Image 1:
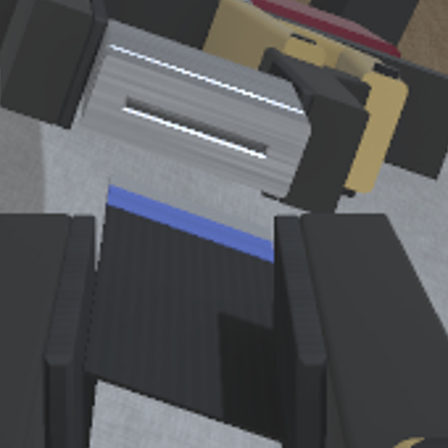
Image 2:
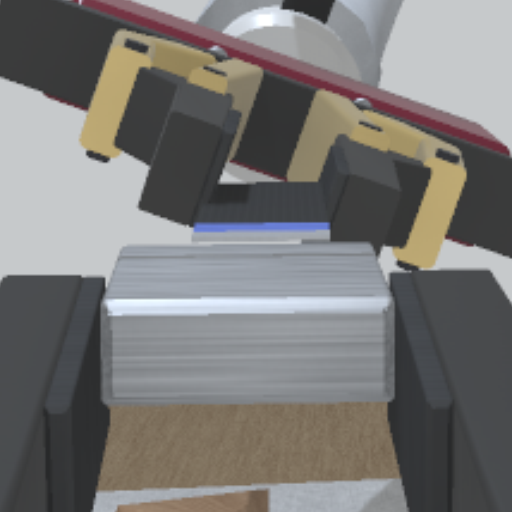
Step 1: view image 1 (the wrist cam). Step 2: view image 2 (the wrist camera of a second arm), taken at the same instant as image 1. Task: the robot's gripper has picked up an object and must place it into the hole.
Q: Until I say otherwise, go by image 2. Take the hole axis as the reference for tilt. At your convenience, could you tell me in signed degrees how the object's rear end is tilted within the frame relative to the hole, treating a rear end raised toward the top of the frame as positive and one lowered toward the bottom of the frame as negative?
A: -2°

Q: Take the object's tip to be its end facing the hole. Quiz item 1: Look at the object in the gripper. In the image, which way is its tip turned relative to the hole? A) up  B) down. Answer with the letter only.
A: A

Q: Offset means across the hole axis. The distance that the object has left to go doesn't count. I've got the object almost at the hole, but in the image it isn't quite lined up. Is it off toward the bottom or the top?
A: bottom

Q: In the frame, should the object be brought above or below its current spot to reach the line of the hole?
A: Above

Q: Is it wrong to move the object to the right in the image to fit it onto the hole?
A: Yes

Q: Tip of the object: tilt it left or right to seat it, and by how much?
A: Right by 2°

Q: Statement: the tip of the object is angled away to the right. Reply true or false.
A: false
